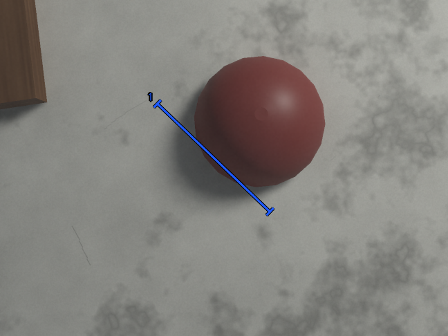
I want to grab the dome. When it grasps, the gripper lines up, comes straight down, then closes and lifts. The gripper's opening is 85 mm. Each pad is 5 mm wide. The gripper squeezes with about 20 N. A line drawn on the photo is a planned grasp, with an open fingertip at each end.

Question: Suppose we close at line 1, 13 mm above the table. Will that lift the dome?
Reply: No.
